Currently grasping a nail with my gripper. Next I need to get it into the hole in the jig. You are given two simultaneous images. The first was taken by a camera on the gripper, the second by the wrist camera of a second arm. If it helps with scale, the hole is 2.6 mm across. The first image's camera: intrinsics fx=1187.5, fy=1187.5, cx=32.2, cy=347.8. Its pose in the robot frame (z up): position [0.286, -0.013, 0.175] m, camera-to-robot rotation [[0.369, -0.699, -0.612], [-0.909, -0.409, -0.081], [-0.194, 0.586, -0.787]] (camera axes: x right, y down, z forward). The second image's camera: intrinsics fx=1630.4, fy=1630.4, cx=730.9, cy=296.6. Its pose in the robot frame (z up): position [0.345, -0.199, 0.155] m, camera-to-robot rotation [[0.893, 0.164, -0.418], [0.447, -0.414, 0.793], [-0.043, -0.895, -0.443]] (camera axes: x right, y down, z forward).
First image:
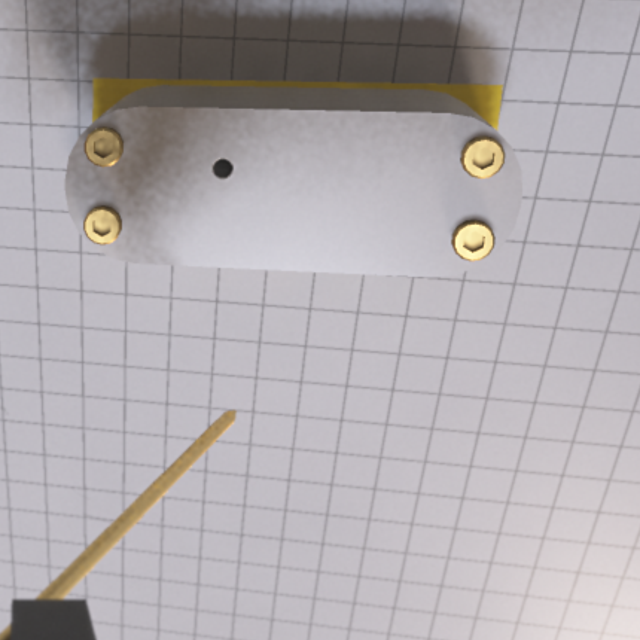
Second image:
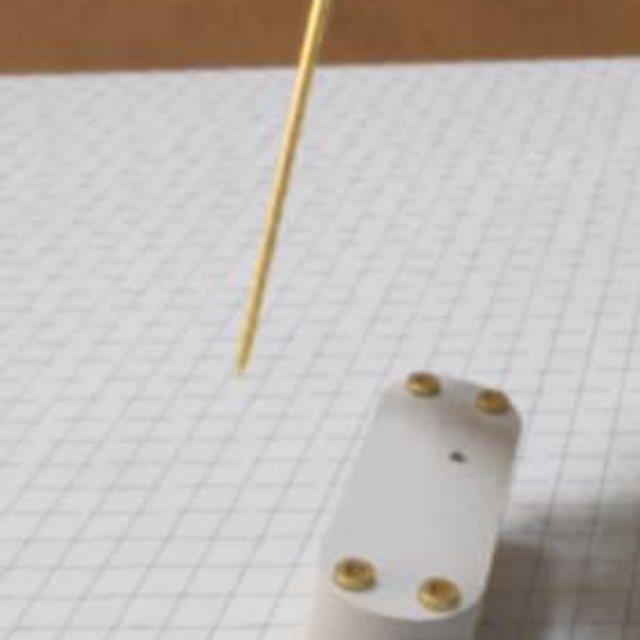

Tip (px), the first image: [235, 410]
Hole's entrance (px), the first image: [222, 168]
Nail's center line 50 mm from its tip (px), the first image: [78, 569]
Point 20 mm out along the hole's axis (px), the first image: [213, 196]
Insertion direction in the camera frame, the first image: [0.21, -0.31, 0.93]
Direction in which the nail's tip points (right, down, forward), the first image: [0.46, -0.28, 0.84]
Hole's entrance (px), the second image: [459, 457]
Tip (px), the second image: [237, 378]
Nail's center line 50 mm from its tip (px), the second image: [316, 27]
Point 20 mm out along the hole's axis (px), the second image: [487, 340]
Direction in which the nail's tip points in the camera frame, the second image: [-0.26, 0.95, 0.17]
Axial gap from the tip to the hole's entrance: 6.6 mm
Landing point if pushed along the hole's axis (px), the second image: [231, 417]
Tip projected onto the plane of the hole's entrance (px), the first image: [237, 394]
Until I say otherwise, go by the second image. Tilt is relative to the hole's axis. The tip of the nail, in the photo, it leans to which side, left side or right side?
left
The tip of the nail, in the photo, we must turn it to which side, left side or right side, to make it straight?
right
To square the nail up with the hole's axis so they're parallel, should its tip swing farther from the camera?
Yes
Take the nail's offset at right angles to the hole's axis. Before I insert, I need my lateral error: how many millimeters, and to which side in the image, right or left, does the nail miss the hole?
32.4 mm, left
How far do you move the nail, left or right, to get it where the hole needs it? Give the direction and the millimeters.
32.4 mm right
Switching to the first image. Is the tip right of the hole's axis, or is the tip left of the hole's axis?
Right
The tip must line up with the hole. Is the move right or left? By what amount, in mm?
Left, 8.0 mm
